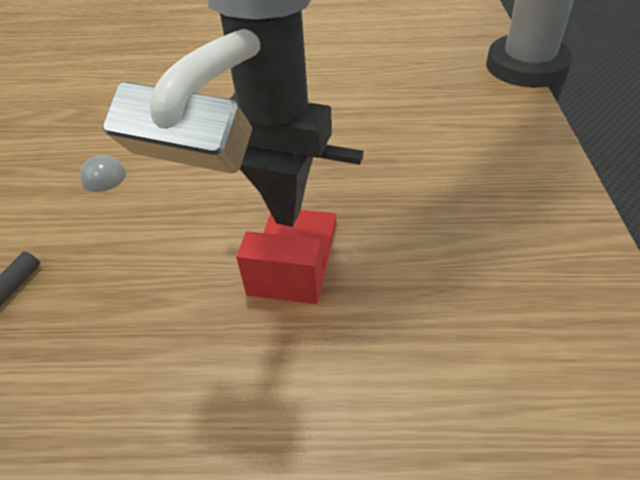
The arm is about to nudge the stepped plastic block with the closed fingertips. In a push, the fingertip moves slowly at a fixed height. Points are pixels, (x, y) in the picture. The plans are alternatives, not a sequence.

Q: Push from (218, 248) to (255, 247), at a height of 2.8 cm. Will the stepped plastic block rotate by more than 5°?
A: No.

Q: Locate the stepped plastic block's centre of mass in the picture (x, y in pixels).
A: (288, 257)

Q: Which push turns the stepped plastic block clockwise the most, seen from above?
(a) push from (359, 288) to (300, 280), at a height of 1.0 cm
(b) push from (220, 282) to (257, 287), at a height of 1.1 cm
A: (a)

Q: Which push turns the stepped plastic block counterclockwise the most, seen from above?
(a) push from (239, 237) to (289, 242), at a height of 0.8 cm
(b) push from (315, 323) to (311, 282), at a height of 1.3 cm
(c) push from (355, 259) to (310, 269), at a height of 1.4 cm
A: (b)

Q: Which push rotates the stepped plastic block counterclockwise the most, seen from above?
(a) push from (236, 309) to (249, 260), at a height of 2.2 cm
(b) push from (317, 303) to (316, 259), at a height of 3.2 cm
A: (b)
